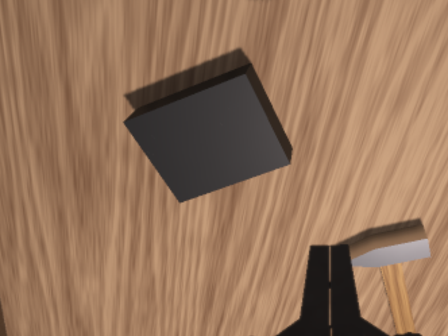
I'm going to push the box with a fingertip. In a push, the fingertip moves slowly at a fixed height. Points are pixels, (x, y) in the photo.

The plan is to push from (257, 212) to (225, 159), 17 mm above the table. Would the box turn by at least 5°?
No.

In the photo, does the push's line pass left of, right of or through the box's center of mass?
Through it
